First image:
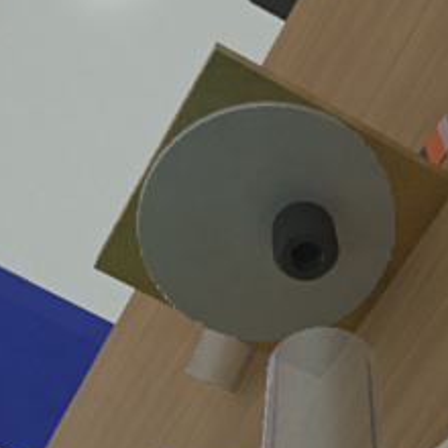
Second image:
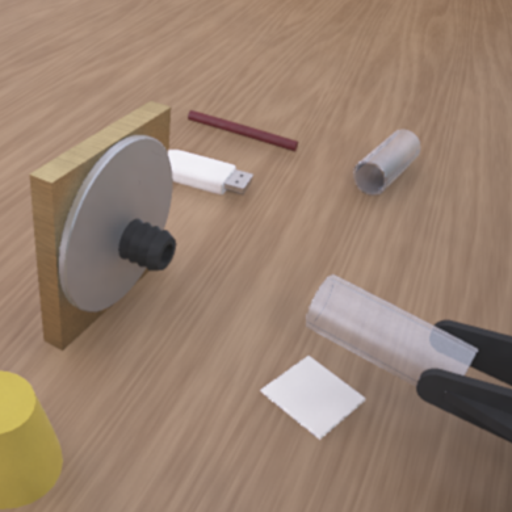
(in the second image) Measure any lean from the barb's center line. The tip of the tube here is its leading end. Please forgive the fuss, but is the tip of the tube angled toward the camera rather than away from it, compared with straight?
No
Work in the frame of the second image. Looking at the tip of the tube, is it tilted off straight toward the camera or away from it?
Away
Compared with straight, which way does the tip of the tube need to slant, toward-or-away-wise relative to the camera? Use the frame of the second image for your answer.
Toward the camera
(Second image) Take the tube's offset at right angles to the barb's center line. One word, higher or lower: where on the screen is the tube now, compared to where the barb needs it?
higher
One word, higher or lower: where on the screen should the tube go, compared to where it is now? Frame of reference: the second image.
lower
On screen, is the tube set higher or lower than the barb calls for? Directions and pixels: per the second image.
higher
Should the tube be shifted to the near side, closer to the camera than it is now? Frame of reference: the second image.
Yes
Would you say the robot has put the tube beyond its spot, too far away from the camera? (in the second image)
Yes
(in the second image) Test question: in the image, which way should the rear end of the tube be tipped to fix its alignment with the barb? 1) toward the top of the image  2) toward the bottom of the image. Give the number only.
1
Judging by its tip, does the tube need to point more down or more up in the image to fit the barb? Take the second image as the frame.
down
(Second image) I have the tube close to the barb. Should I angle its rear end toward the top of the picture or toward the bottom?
Top
